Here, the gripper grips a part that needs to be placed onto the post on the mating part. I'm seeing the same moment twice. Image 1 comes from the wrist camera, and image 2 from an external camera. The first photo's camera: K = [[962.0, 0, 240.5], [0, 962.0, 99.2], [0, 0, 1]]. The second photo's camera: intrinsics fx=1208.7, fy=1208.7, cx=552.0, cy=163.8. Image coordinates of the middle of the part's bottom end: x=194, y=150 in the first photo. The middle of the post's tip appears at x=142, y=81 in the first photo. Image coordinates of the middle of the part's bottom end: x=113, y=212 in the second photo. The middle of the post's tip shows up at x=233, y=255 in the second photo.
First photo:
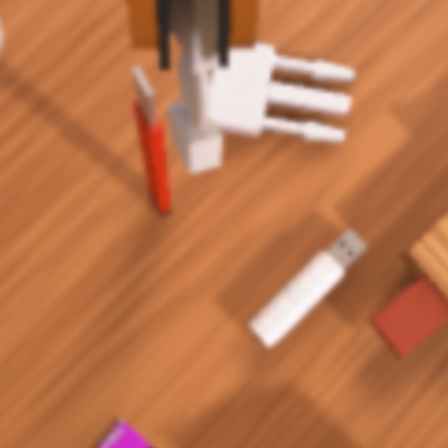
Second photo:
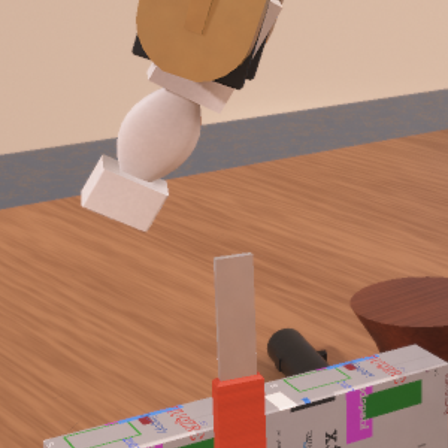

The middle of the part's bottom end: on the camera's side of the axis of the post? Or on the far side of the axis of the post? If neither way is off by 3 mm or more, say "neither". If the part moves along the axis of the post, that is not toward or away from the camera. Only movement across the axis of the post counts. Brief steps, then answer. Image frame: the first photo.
The first photo: bottom at x=194, y=150, post at x=142, y=81
The second photo: bottom at x=113, y=212, post at x=233, y=255
Let g be the gap along the axis, d the offset away from the first photo's camera, and s the offset to the right in the first photo
s ≈ 9.6 mm
In the first photo it looks -14.9 mm out along the axis: 0.33 g + 0.94 d - 0.07 s = -14.9
In the second photo it looks 8.8 mm out along the axis: 0.95 g - 0.04 d - 0.3 s = 8.8
Solving: g = 11.5 mm, d = -19.2 mm
So: camera's side
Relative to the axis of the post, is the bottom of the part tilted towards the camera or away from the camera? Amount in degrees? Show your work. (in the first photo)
If it were straight, the part would be seen about 15° from end-on
It's seen about 46° from end-on
Its back end leans 46 - 15 = 31° away from the camera, so its bottom points towards the camera
So: towards, 31°
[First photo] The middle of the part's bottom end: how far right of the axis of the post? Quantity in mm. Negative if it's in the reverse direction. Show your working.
Bottom at x=194, y=150, post at x=142, y=81
Gap along the axis ≈ 11.3 mm
Pushed straight on, it lands at x=194, y=163
Its miss has a component of 45.4 px right
Scale that way ≈ 4.75 px/mm
Offset = 45.4 / 4.75 = 9.6 mm
So: 9.6
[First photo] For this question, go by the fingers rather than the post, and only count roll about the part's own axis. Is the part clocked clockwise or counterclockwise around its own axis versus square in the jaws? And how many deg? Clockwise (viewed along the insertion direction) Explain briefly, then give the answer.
Across its bottom, its midline runs from x=179, y=154 to x=210, y=145
Square in the fingers, that would run from x=178, y=150 to x=211, y=149
So it's rolled about 20° counterclockwise
So: counterclockwise, 20°
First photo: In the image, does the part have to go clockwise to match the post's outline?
No.
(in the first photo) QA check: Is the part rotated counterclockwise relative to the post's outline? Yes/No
No
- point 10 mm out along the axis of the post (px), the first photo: x=140, y=65
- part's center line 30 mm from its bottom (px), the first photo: x=193, y=28
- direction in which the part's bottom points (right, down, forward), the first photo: [-0.02, 0.75, 0.66]
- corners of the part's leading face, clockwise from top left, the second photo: x=80, y=191, x=144, y=218, x=146, y=234, x=80, y=207
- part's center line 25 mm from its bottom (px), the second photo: x=182, y=95
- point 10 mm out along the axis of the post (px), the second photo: x=231, y=204
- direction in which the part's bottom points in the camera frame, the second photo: [-0.54, 0.83, 0.17]
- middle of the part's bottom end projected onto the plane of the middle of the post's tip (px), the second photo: x=117, y=273
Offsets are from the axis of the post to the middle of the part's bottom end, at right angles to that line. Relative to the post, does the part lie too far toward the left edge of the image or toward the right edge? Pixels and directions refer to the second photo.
It lies too far toward the left edge.
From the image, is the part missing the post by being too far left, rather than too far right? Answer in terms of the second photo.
Yes
